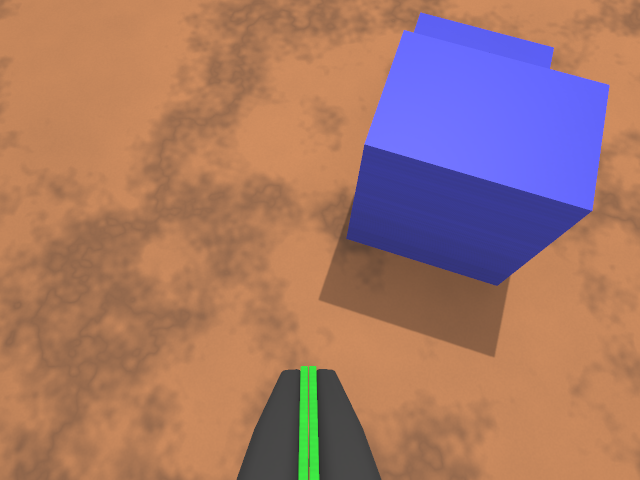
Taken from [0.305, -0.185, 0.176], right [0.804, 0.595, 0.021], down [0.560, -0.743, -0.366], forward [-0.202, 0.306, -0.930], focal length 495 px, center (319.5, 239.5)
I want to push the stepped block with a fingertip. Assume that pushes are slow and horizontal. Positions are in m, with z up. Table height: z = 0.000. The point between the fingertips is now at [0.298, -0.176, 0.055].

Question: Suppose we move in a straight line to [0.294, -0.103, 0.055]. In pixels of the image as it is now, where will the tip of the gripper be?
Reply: [451, 159]

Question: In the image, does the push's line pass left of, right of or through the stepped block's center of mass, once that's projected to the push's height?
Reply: Through it

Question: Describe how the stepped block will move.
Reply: It slides along with almost no turn.
